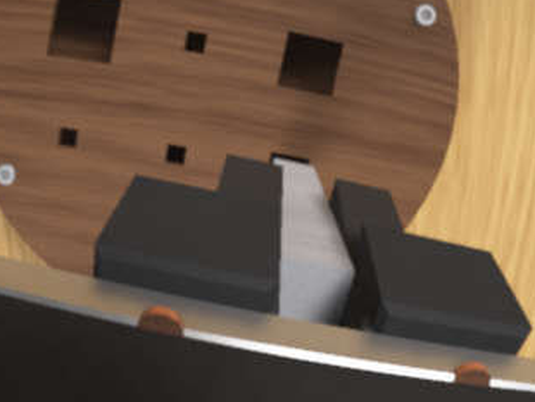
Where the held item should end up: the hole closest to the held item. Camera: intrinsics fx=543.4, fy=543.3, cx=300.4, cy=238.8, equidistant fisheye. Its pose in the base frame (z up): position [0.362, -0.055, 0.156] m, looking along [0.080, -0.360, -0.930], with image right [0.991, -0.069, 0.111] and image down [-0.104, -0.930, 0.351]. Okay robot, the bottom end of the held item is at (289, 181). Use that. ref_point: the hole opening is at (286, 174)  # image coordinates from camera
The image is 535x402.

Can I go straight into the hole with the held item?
No. Tilt the held item's rear end 3° right, pivoting on its tip. Then guide it straight in.
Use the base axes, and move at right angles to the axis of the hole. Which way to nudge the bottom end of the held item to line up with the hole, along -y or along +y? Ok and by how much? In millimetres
+y, 0.1 mm
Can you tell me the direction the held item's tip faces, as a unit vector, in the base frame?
[0.05, -0.02, -1.00]
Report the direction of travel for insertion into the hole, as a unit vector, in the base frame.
[0.00, 0.00, -1.00]
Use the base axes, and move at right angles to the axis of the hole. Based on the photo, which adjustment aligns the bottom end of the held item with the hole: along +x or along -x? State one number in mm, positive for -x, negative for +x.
0.0
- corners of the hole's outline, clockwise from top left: (271, 151), (309, 158), (301, 196), (263, 189)
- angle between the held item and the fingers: 11°
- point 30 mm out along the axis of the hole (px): (299, 209)
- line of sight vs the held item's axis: 14°
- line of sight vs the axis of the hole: 15°
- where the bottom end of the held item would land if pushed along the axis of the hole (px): (286, 174)
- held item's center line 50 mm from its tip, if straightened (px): (318, 262)
